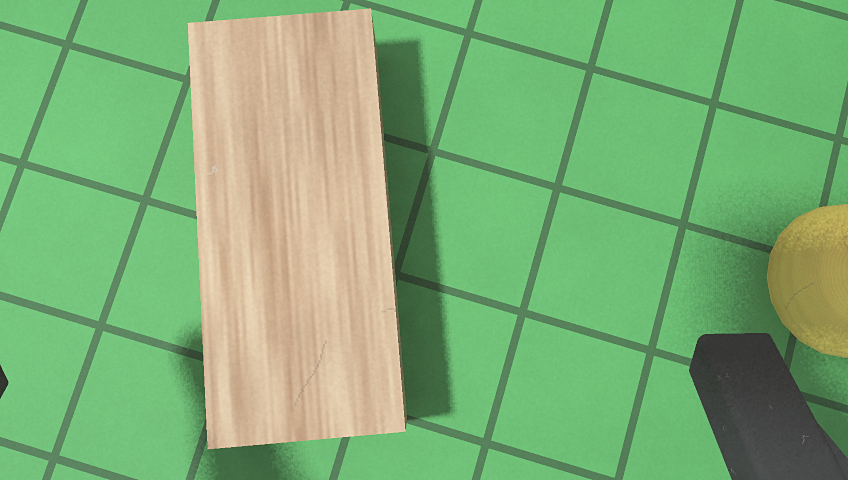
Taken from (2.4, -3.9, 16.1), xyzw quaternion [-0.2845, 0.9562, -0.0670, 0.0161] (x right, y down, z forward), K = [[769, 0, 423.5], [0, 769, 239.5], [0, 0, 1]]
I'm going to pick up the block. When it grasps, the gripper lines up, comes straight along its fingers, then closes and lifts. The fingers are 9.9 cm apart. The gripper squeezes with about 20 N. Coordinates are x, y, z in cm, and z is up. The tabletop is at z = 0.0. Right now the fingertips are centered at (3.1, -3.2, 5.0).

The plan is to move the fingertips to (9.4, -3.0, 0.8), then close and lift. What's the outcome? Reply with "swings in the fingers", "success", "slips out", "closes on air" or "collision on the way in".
collision on the way in

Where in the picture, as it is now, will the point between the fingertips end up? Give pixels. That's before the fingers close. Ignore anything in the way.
(101, 192)

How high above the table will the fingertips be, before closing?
0.8 cm

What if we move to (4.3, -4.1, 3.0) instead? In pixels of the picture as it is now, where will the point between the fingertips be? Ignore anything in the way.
(330, 271)

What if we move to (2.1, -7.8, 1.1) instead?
(537, 189)
